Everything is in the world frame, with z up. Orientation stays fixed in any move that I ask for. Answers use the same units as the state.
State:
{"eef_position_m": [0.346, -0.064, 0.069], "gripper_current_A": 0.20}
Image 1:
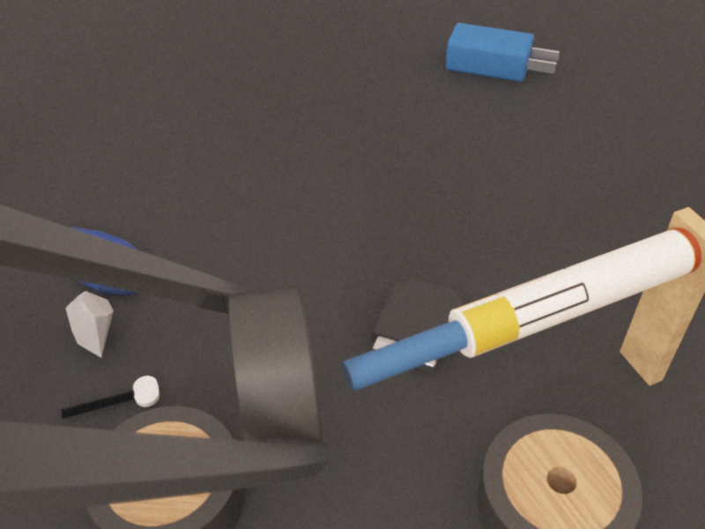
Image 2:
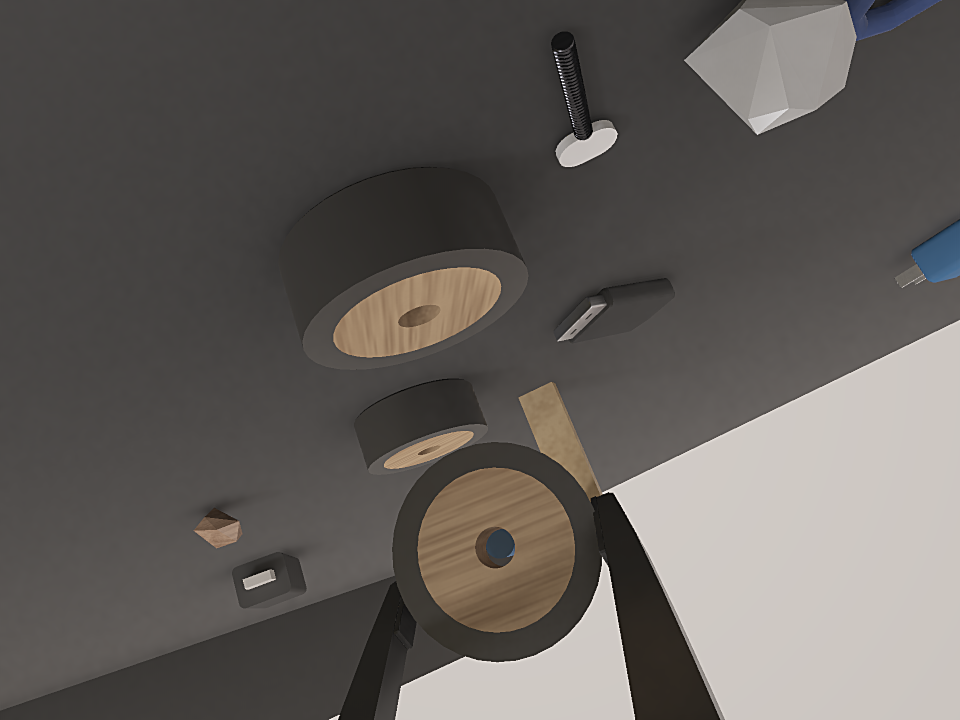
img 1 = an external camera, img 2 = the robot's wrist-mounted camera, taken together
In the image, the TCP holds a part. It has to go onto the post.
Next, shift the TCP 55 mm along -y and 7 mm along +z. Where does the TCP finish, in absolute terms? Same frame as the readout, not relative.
[0.346, -0.119, 0.076]
